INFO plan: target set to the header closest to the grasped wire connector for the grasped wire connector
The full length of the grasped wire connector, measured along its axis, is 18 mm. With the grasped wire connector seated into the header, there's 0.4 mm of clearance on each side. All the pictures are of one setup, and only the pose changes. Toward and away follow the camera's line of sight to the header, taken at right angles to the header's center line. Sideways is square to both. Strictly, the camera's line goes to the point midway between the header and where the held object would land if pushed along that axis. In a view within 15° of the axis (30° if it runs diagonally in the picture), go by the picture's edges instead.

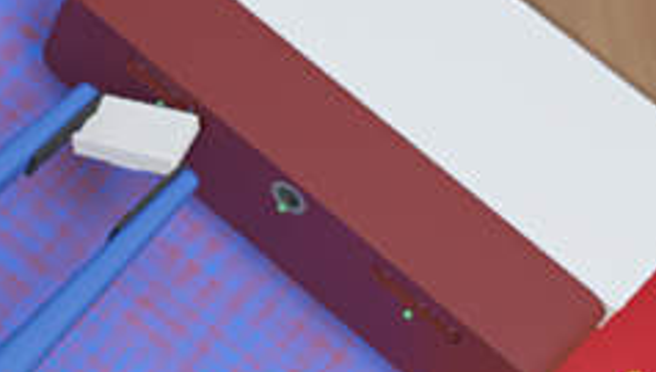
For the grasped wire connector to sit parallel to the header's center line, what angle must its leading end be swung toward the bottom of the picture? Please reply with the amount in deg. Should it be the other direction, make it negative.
12
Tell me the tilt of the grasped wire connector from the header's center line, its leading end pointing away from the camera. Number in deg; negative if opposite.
9
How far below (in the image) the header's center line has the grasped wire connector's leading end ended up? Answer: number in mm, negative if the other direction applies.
0.5
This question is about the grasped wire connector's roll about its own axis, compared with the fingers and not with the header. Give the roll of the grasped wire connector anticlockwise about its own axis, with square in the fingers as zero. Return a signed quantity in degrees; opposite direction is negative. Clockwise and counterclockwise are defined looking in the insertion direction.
27
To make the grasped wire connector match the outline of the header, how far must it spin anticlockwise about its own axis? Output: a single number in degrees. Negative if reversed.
-26
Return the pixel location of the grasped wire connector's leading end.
(150, 111)

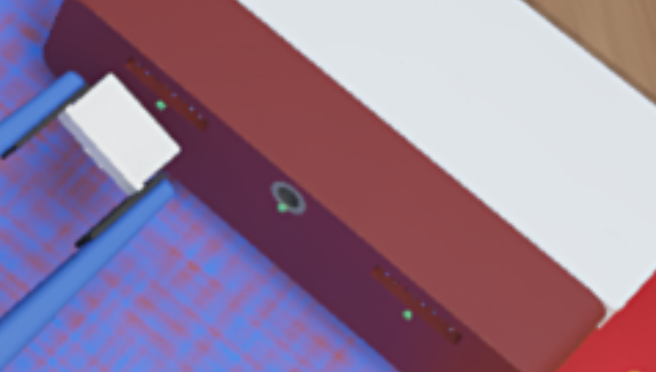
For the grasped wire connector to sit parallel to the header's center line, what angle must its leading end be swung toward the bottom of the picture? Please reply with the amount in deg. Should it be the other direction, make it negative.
-2
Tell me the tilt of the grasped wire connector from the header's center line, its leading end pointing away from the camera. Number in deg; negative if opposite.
-1
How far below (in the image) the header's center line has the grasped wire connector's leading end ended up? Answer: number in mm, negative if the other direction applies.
-0.5
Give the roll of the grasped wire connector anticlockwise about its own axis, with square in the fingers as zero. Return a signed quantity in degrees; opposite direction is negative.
4
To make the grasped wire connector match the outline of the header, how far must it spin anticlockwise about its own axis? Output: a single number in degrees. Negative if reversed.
10
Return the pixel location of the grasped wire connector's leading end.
(142, 114)

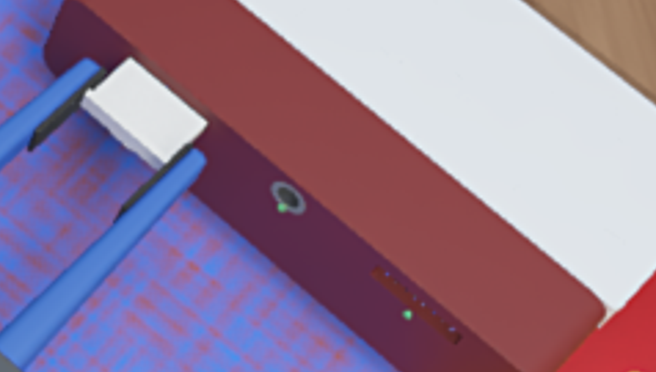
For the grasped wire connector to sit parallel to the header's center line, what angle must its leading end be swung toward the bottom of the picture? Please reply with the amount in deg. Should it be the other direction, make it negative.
0
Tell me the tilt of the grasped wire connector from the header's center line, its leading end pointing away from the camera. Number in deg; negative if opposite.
0
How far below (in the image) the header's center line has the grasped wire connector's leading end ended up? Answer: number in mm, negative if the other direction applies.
0.0
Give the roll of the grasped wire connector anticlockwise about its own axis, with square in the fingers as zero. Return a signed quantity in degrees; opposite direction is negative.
0
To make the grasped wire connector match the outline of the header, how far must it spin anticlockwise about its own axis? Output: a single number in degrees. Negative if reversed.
0
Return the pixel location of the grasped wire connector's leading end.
(165, 94)

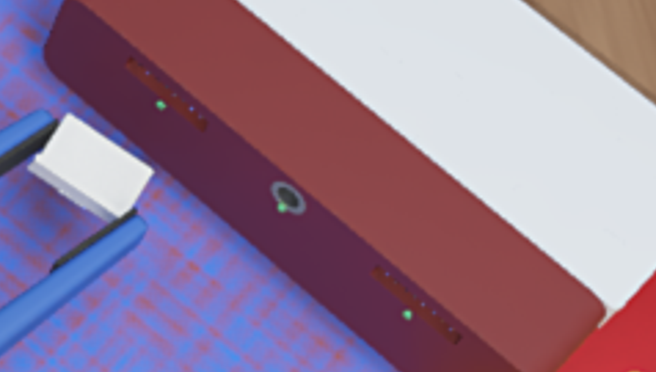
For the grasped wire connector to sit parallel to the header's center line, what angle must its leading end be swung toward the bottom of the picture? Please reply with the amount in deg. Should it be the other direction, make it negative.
13
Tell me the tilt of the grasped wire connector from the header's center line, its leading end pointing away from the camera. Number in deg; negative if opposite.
3
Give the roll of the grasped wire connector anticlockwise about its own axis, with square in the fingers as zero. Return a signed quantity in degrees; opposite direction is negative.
-8
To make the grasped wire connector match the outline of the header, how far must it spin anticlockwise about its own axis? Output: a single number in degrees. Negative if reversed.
8
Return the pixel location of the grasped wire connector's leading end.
(107, 145)

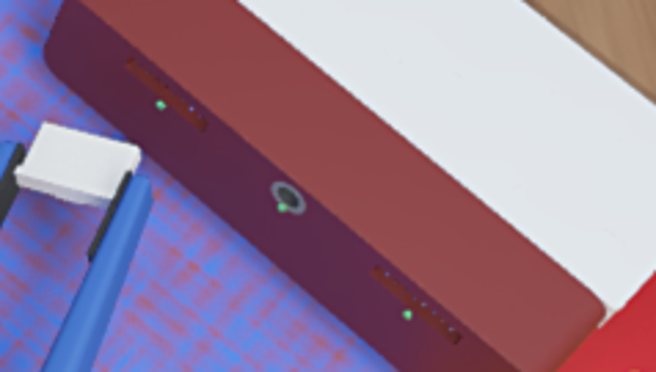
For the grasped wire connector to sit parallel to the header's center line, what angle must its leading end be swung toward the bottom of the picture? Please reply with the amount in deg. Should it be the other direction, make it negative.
19
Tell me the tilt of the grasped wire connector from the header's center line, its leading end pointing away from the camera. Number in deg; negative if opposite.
3
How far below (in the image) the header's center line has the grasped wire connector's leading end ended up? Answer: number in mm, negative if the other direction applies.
-4.6
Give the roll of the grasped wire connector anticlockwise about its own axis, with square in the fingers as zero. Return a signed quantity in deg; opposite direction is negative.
-2
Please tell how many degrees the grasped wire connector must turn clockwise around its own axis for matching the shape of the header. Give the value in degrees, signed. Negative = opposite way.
19
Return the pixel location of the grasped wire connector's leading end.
(91, 140)
